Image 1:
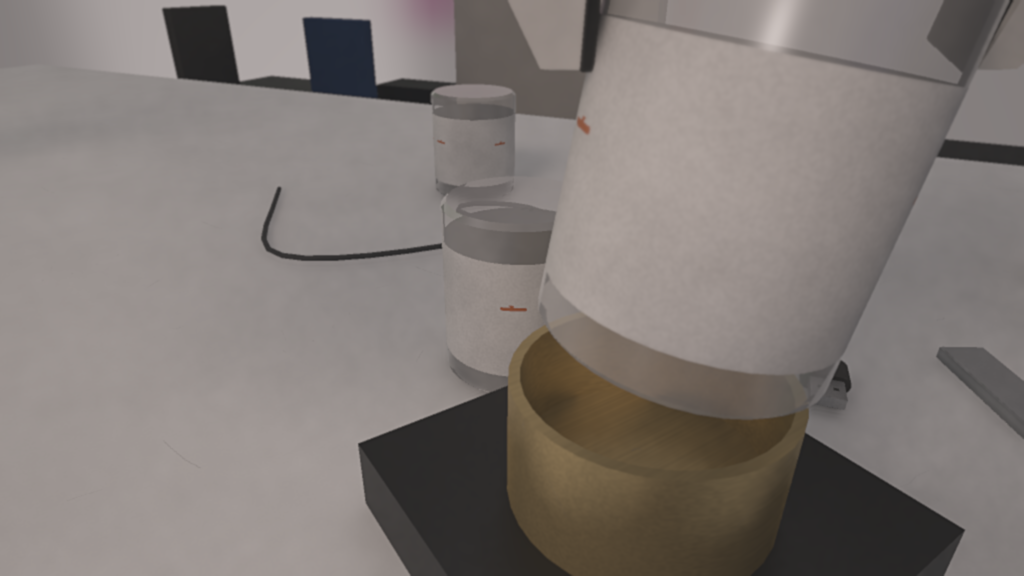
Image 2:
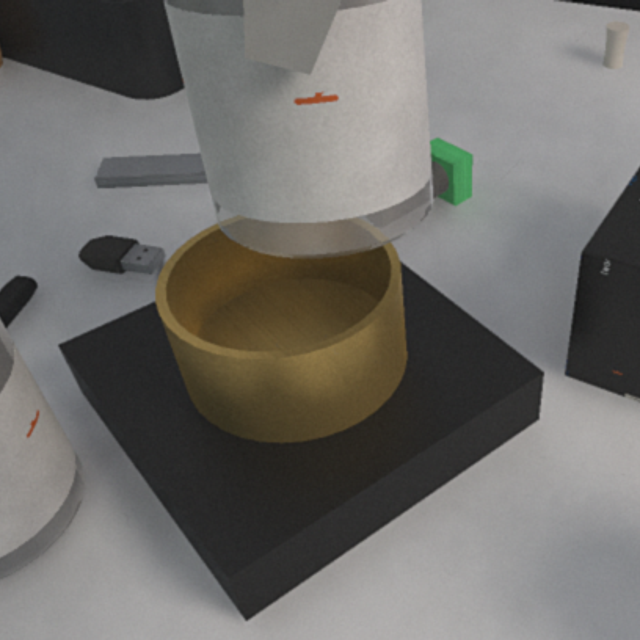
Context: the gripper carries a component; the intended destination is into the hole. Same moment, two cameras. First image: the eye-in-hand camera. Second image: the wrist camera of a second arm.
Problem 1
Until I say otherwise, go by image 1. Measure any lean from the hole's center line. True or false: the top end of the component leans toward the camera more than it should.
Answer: False
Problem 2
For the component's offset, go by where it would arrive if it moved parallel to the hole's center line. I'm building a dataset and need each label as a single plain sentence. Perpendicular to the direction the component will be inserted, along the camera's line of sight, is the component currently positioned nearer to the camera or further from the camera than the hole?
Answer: It is positioned nearer to the camera.
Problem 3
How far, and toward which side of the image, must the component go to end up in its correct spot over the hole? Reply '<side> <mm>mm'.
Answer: left 4mm
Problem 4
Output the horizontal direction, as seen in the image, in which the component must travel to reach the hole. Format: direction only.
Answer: left
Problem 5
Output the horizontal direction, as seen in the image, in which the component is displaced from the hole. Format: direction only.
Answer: right
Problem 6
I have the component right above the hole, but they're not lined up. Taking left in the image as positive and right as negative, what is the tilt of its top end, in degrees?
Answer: -9°
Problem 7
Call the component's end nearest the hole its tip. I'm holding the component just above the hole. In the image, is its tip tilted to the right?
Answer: No
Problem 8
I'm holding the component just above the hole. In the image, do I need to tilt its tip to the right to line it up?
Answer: Yes
